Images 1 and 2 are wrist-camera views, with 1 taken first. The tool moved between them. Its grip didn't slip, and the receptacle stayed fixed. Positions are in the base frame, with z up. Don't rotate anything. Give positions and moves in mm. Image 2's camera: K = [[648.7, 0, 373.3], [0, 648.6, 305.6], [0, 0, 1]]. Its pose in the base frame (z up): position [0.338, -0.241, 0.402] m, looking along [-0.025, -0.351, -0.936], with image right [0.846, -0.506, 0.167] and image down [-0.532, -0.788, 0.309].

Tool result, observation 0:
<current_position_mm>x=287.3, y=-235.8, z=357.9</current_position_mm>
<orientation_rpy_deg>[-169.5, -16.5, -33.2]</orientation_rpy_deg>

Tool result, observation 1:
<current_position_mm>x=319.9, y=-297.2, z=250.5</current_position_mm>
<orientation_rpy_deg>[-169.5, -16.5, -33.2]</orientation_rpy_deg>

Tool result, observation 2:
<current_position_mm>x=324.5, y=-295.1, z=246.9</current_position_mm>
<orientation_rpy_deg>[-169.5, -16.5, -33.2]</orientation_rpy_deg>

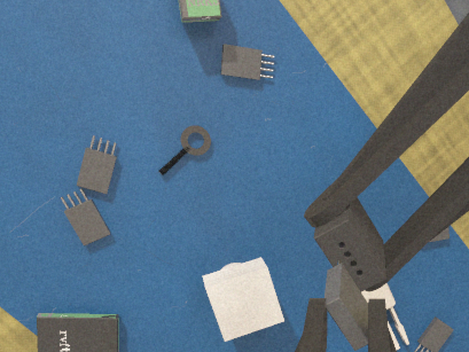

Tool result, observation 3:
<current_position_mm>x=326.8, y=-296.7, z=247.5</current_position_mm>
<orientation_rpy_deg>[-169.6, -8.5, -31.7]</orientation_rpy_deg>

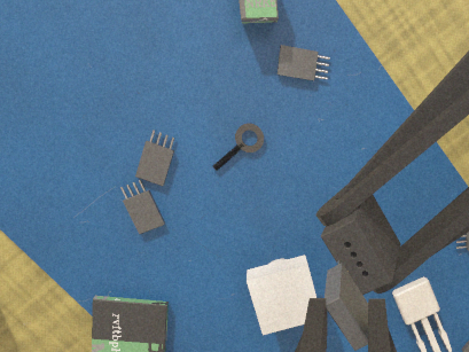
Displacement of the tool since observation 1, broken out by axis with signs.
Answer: x=6.9, y=0.5, z=-3.0
